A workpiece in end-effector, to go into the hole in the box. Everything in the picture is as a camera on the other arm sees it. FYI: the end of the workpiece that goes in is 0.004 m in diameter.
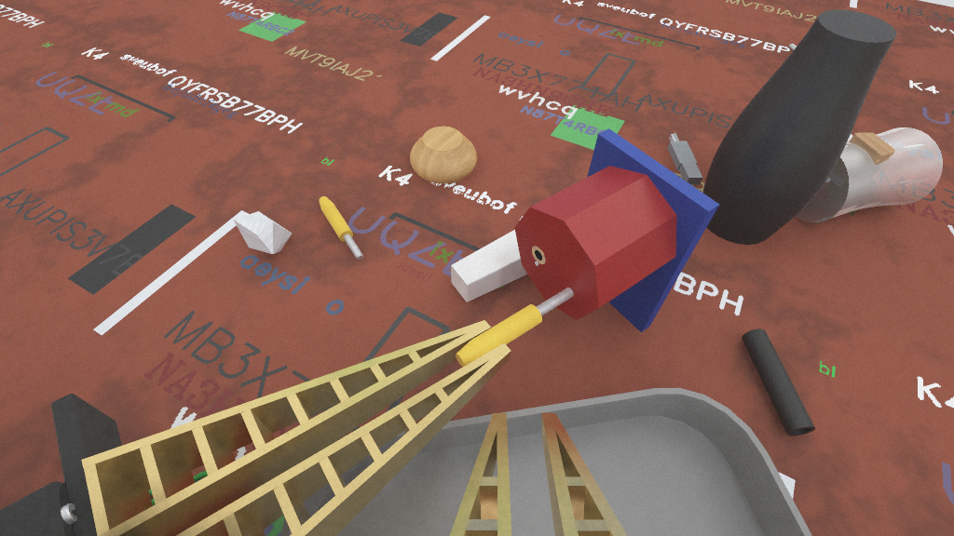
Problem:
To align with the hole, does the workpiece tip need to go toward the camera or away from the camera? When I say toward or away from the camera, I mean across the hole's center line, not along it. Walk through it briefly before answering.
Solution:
Tip at [571, 291], hole at [538, 255]
Gap along the axis ≈ 0.2 mm
Pushed straight in, it lands at [571, 291]
Its miss has a component of 8.9 px toward the camera
Scale that way ≈ 1.28 px/mm
Offset = 8.9 / 1.28 = 7.0 mm
So: away
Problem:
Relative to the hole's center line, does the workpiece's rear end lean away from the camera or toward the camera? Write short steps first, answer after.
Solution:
If it were straight, the workpiece would be seen about 60° from end-on
It's seen about 58° from end-on
Its rear end leans 60 - 58 = 2° toward the camera, so its tip points away from the camera
So: toward
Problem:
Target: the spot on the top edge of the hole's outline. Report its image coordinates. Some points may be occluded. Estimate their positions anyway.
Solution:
[535, 250]
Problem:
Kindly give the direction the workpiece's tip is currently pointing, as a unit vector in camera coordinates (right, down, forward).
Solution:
[0.81, -0.43, 0.40]
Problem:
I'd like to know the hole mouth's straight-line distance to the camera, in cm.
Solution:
19.1 cm
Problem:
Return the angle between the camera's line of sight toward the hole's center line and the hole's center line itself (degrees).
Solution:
61°
